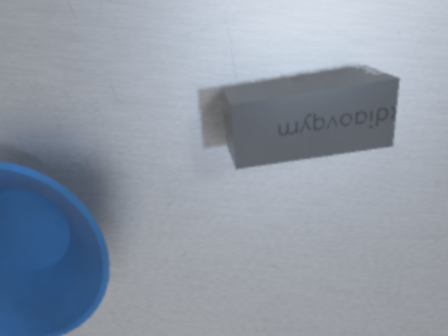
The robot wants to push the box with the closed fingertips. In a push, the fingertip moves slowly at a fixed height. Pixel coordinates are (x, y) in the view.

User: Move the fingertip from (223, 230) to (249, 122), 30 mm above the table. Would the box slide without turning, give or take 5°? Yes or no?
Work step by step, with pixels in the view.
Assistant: In the view, it goes mostly up.
The center of mass is at (302, 115). Projected to the push's height, it's at (306, 119).
The push's line passes left of the center of mass.
Pushing up, left of the center of mass, turns it clockwise.
Answer: No
